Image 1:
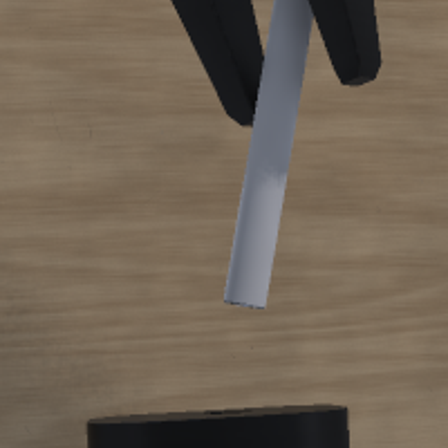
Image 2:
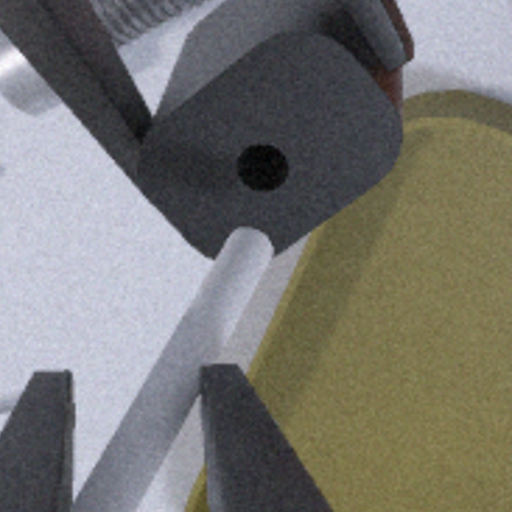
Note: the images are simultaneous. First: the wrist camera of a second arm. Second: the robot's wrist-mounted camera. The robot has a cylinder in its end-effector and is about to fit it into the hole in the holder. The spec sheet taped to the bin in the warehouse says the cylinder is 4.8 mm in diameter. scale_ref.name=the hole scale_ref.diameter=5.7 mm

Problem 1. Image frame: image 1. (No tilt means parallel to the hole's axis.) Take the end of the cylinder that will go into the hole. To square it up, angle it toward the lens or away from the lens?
Toward the lens

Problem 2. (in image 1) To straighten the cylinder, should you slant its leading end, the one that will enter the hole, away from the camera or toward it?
toward

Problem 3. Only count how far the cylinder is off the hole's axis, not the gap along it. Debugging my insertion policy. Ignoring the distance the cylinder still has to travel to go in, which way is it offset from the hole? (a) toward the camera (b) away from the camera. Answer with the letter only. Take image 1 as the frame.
b

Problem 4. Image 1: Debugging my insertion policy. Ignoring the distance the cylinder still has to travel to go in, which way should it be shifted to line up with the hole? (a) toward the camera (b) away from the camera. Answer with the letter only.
a

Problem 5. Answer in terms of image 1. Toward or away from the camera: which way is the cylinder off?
Away from the camera

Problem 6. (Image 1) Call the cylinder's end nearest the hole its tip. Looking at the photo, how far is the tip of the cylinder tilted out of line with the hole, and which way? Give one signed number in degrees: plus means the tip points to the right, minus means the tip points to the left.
-13°

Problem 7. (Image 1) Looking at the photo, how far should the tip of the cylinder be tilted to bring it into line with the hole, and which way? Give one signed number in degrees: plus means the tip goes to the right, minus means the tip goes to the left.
13°

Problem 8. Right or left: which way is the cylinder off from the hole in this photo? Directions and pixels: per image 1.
It's off to the right.

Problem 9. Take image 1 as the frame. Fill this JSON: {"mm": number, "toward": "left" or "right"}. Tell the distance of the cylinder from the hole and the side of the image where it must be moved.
{"mm": 2, "toward": "left"}
